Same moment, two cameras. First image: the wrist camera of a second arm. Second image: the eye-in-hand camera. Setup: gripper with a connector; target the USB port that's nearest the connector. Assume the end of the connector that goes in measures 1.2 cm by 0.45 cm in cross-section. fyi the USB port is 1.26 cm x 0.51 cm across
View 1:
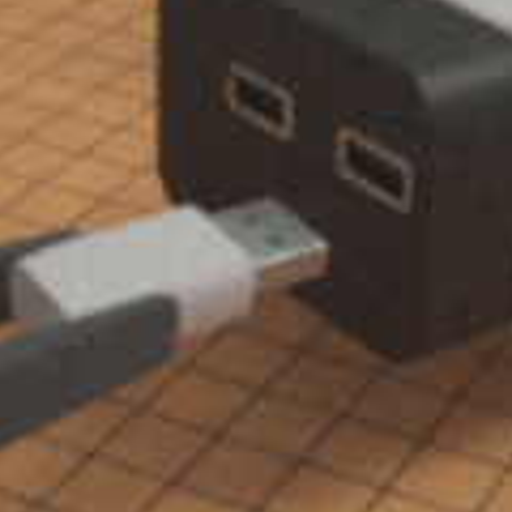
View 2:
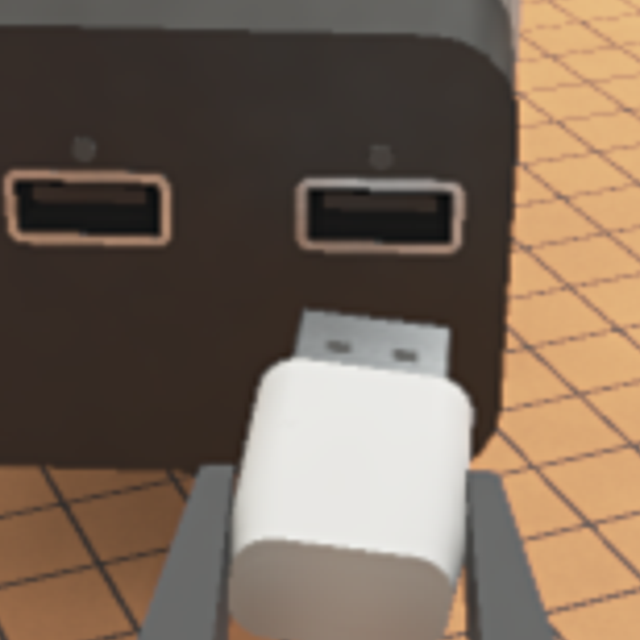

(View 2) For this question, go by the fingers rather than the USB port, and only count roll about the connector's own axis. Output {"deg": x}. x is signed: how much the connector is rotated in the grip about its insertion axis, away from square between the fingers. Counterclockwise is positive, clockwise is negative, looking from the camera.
{"deg": -6}

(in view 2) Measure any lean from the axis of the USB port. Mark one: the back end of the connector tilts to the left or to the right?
left

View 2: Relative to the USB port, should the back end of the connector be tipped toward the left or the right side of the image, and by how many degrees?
Toward the right side, 2 degrees

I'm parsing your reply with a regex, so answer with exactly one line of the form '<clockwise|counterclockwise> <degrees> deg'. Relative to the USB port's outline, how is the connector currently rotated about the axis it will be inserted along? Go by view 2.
clockwise 6 deg

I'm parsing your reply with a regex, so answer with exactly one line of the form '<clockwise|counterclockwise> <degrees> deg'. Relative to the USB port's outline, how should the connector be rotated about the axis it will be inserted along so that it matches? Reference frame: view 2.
counterclockwise 6 deg

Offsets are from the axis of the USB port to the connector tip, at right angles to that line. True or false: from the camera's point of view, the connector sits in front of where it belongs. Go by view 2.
False

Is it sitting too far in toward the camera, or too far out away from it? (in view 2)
Too far out away from it
